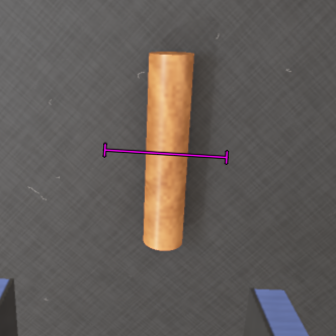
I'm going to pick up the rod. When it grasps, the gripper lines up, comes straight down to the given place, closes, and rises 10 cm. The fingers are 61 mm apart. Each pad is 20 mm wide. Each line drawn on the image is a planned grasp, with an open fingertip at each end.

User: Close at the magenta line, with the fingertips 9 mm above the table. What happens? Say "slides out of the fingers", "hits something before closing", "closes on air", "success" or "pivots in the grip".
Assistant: success
